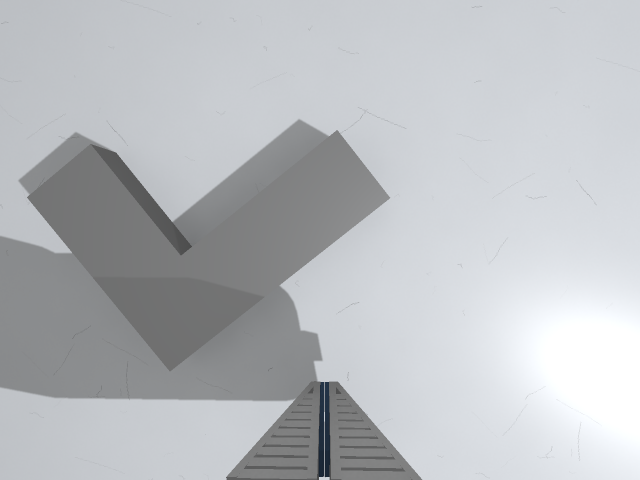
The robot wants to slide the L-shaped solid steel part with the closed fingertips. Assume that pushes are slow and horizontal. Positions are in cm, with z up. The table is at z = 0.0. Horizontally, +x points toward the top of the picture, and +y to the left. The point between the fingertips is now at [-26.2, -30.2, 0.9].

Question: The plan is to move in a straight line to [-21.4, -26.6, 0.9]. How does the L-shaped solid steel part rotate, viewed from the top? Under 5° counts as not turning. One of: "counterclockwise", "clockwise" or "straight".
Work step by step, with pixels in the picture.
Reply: The push goes from [324, 393] to [226, 265].
In the picture, it goes mostly up.
The center of mass is at [209, 243].
The push's line passes through the center of mass.
Pushing up, through the center of mass, slides it with almost no turn.
Answer: straight
